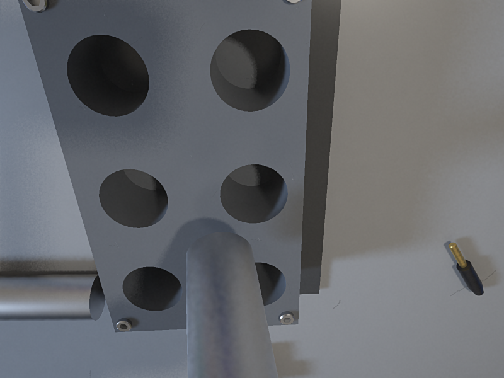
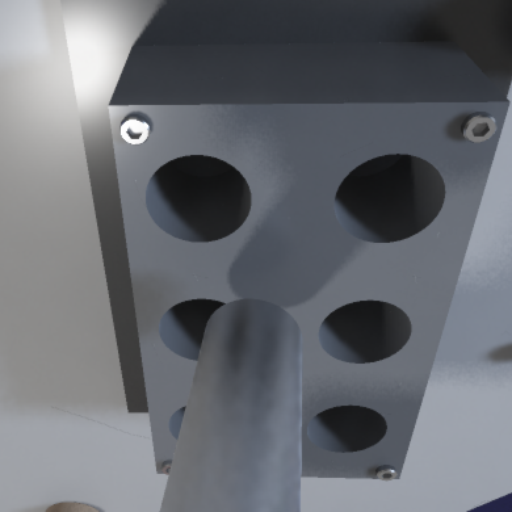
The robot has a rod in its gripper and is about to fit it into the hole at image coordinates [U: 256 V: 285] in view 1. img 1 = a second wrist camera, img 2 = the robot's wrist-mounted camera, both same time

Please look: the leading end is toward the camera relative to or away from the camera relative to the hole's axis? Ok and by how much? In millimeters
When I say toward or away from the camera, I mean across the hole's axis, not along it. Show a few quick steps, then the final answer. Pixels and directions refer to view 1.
View 1: leading end at (219, 256), hole at (256, 285)
View 2: leading end at (253, 339), hole at (198, 200)
Let g be the gap along the axis, d the offset away from view 1's camera, and s the offset to the right in view 1
s ≈ -14.6 mm
In view 1 it looks -10.8 mm out along the axis: 0.68 g + 0.73 d + 0.05 s = -10.8
In view 2 it looks 32.7 mm out along the axis: 0.57 g - 0.82 d + 0.05 s = 32.7
Solving: g = 16.6 mm, d = -29.2 mm
So: 29.2 mm toward

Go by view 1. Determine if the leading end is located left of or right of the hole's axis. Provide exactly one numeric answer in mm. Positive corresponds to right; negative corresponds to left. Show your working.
Leading end at (219, 256), hole at (256, 285)
Gap along the axis ≈ 16.5 mm
Pushed straight in, it lands at (221, 229)
Its miss has a component of 35.1 px left
Scale that way ≈ 2.41 px/mm
Offset = 35.1 / 2.41 = 14.6 mm
So: -14.6

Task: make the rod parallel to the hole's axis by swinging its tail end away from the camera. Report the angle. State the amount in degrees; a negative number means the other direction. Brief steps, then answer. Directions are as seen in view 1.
If it were straight, the rod would be seen about 39° from end-on
It's seen about 47° from end-on
Its tail end leans 47 - 39 = 8° away from the camera, so its leading end points toward the camera
So: -8

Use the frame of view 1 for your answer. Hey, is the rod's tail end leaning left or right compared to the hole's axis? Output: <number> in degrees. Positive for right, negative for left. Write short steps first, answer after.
Leading end at (219, 256)
30 mm back along its center line: (227, 331)
If it were straight, that would be at (214, 322)
The difference has a component of 12.8 px right
At about 3.42 px/mm, that's 12.8 / 3.42 = 3.7 mm
Its tail end leans asin(3.7 / 30) = 7° that way, so its leading end points left
So: 7
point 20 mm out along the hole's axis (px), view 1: (258, 321)
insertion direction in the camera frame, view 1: [-0.03, -0.48, 0.88]
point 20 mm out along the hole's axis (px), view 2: (193, 254)
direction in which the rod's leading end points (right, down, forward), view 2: [0.16, -0.43, 0.89]
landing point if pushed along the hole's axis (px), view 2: (251, 292)

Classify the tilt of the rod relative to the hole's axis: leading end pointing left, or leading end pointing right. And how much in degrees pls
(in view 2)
7 degrees right

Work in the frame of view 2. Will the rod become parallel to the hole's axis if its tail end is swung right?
yes
